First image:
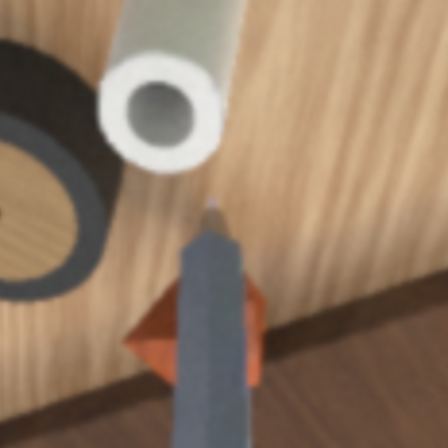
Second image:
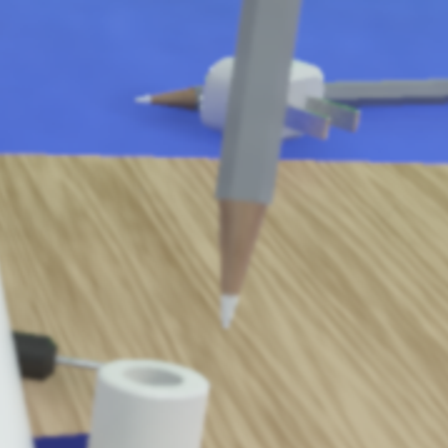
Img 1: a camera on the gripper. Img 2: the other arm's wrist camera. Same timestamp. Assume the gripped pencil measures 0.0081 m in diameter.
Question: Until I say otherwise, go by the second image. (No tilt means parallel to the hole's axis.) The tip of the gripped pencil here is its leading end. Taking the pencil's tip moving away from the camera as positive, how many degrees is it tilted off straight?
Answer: -14°
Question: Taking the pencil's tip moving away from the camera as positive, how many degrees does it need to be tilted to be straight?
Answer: 14°
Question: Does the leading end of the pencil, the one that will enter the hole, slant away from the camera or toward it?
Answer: toward
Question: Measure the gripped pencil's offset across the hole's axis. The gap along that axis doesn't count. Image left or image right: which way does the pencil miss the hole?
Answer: Image right
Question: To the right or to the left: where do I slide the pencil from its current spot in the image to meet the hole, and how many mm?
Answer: To the left, 9 mm
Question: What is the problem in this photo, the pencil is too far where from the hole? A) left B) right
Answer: B
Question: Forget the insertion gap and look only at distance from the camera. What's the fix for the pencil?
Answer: Move it away from the camera.
